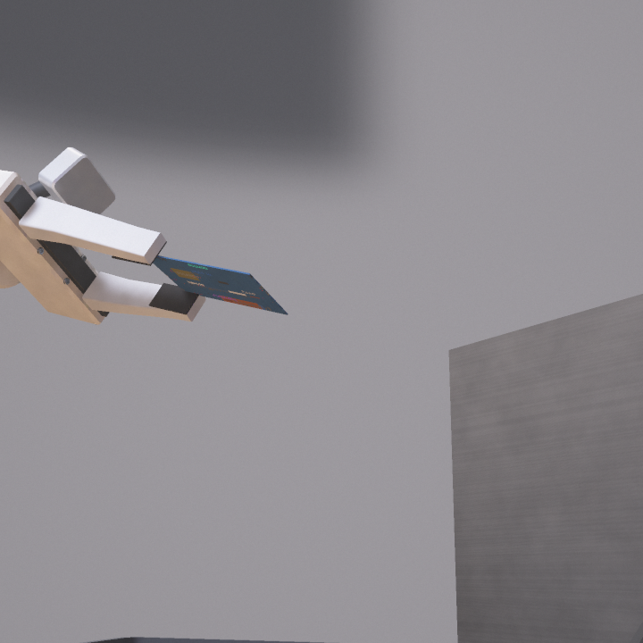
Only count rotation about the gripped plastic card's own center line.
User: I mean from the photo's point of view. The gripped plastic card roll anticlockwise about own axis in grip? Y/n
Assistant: Yes
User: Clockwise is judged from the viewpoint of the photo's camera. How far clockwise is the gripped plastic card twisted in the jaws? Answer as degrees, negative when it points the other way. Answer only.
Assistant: -10
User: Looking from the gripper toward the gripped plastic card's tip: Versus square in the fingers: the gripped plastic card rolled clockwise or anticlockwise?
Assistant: Clockwise
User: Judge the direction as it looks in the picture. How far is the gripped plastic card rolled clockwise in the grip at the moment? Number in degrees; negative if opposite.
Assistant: -10
